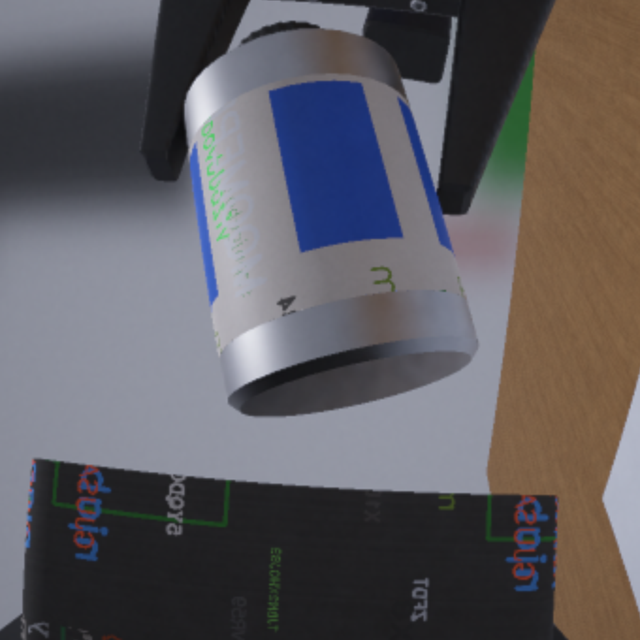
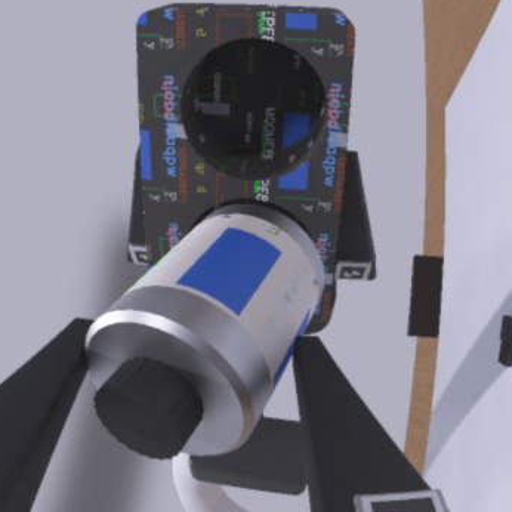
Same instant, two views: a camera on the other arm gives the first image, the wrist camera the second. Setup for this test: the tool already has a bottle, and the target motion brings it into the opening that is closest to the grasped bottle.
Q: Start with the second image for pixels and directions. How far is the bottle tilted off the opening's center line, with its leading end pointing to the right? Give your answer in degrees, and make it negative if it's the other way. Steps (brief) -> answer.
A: Leading end at [257, 266]
50 mm back along its center line: [193, 350]
If it were straight, that would be at [241, 360]
The difference has a component of 49.2 px to the left
At about 3.59 px/mm, that's 49.2 / 3.59 = 13.7 mm
Its back end leans asin(13.7 / 50) = 16° that way, so its leading end points to the right
Answer: 16
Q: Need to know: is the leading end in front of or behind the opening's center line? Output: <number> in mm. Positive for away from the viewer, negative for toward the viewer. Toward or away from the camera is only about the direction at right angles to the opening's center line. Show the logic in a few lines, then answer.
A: The second image: leading end at [257, 266], opening at [249, 258]
The first image: leading end at [356, 388], opening at [324, 490]
Let g be the gap along the axis, d the offset away from the second image's camera, and s the offset to the right in the second image
s ≈ 3.5 mm
In the second image it looks 2.1 mm out along the axis: 0.53 g + 0.85 d - 0.01 s = 2.1
In the first image it looks 20.3 mm out along the axis: 1.0 g + 0.01 d = 20.3
Solving: g = 20.4 mm, d = -10.2 mm
Answer: -10.2
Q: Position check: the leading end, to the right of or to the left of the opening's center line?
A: right
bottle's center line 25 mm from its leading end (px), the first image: [329, 269]
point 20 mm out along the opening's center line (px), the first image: [330, 379]
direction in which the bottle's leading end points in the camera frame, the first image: [0.23, 0.94, -0.26]
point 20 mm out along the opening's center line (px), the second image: [243, 286]
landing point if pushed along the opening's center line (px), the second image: [261, 238]
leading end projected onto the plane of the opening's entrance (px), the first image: [350, 493]
